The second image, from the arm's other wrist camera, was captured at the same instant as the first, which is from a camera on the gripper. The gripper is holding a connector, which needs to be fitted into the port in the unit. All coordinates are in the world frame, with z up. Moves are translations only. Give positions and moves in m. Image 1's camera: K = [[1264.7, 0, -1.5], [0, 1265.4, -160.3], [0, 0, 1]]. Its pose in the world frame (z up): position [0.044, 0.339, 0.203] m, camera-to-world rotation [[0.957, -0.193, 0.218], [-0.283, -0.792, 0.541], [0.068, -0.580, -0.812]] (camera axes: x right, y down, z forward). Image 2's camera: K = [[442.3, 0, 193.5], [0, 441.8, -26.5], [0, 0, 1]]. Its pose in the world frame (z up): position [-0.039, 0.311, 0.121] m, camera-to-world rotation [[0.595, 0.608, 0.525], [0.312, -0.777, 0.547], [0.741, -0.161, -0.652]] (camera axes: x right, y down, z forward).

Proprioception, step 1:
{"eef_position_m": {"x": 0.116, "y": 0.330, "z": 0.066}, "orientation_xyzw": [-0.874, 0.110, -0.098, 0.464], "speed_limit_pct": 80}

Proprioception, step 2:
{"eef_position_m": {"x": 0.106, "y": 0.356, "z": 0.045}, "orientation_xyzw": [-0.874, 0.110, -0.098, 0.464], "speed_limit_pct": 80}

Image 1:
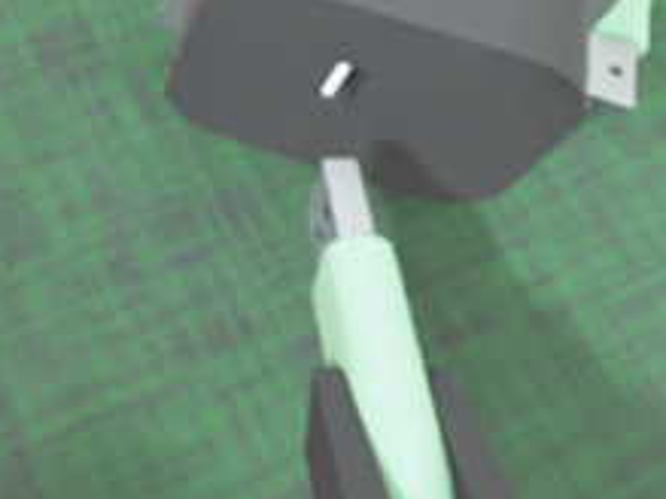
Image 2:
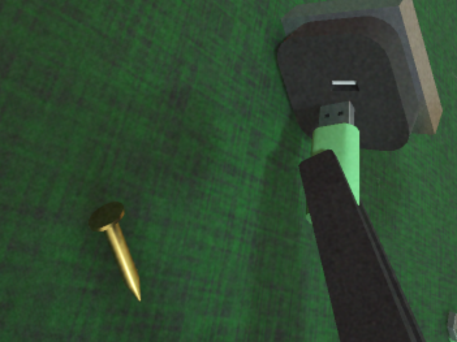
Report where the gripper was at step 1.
{"x": 0.116, "y": 0.330, "z": 0.066}
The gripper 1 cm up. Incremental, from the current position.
{"x": 0.000, "y": 0.000, "z": 0.010}
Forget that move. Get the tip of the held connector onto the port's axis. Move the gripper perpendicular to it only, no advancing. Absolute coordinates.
{"x": 0.106, "y": 0.356, "z": 0.042}
